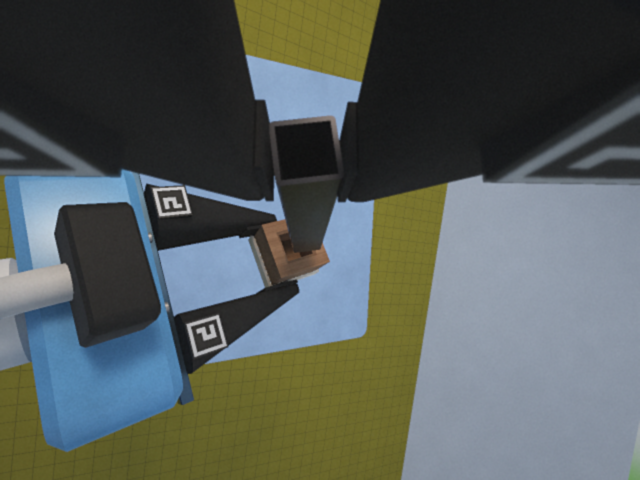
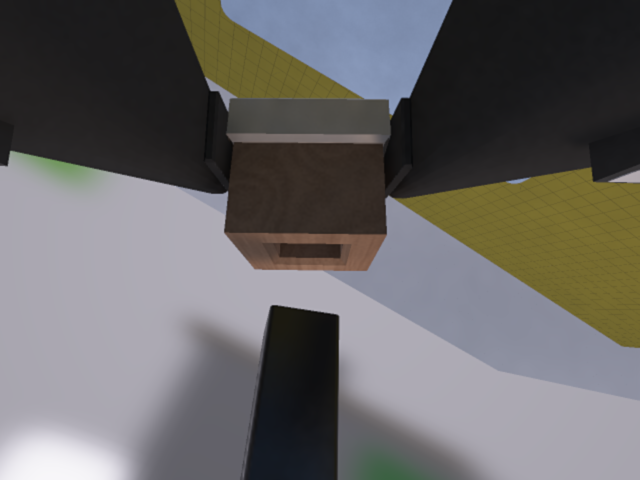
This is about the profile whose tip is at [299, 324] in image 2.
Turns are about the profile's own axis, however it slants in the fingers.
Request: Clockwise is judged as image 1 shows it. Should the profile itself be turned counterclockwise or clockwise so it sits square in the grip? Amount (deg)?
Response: clockwise, 8 degrees

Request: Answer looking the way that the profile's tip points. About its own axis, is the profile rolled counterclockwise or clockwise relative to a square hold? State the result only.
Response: counterclockwise

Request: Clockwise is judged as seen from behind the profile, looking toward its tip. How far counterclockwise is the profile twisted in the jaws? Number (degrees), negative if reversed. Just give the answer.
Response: 8

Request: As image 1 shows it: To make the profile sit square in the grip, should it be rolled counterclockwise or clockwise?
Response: clockwise
